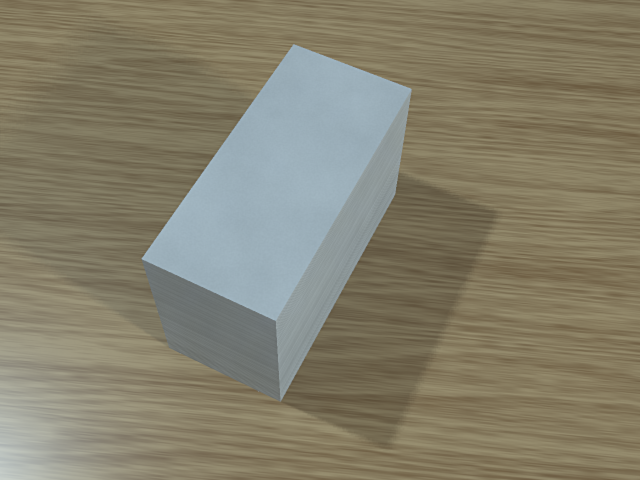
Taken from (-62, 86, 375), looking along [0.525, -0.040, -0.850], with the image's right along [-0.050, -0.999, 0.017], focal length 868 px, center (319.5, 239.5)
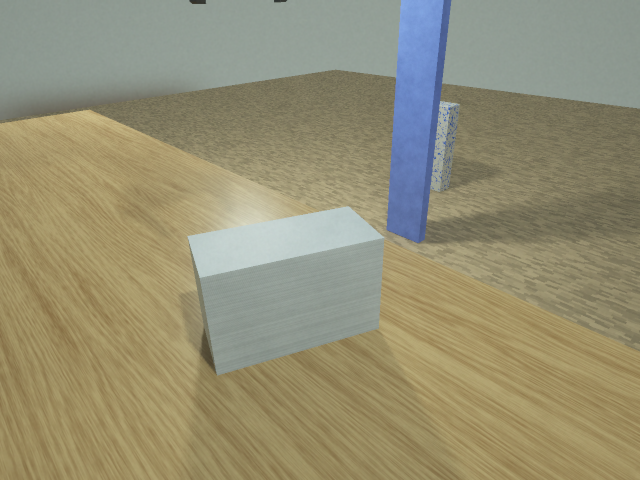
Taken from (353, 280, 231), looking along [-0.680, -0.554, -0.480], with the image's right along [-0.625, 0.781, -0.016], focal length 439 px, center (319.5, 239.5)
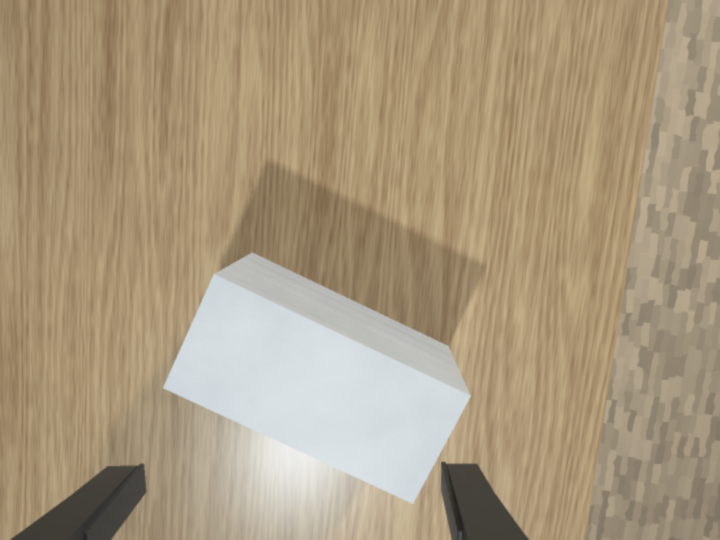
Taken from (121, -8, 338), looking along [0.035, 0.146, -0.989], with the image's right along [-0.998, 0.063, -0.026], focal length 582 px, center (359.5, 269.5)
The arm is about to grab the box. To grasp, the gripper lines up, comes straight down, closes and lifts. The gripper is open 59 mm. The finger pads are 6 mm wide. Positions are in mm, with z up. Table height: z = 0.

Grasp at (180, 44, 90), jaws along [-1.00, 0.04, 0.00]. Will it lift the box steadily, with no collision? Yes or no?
No
